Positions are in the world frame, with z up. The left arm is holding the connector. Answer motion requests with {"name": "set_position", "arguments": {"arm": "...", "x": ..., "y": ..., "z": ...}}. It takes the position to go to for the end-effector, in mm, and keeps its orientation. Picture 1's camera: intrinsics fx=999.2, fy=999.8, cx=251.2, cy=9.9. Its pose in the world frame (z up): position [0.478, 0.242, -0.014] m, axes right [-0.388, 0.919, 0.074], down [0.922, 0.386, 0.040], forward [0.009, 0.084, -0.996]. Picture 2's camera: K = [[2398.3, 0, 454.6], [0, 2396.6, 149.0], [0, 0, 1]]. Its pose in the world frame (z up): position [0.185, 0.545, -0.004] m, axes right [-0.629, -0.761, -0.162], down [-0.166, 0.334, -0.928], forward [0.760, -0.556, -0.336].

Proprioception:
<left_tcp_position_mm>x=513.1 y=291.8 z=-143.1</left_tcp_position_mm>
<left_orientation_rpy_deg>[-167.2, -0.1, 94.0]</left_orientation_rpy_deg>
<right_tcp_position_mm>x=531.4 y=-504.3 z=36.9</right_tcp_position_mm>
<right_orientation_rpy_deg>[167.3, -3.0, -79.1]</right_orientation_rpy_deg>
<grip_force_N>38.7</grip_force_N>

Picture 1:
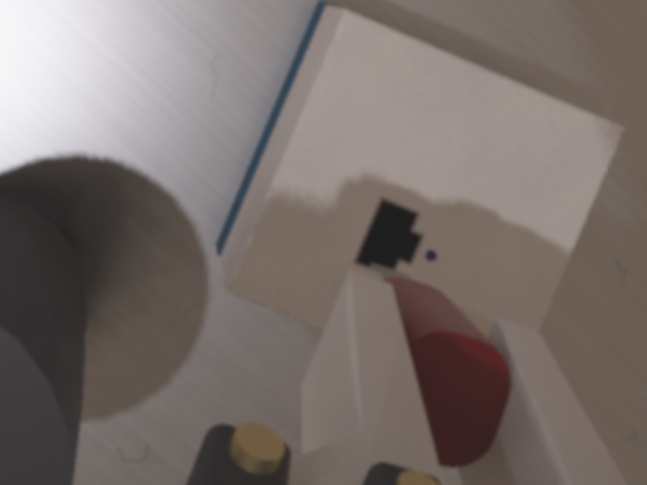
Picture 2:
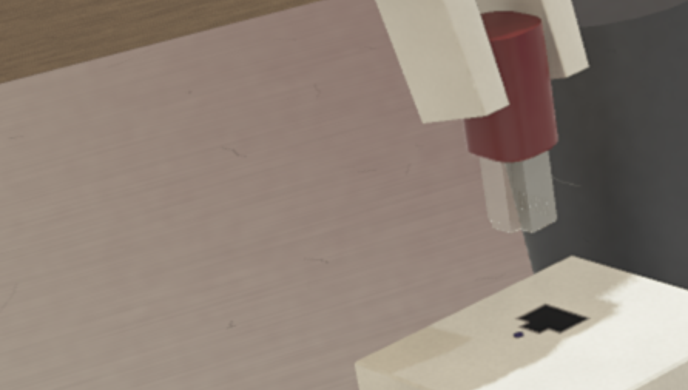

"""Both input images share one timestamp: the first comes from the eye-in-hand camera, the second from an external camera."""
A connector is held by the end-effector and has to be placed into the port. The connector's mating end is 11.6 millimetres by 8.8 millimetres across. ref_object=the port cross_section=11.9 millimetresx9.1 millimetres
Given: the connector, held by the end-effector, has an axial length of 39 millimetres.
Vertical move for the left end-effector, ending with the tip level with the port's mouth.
{"name": "set_position", "arguments": {"arm": "left", "x": 513.1, "y": 291.8, "z": -160.5}}

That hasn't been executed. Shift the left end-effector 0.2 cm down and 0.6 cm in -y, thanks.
{"name": "set_position", "arguments": {"arm": "left", "x": 513.1, "y": 285.8, "z": -145.1}}
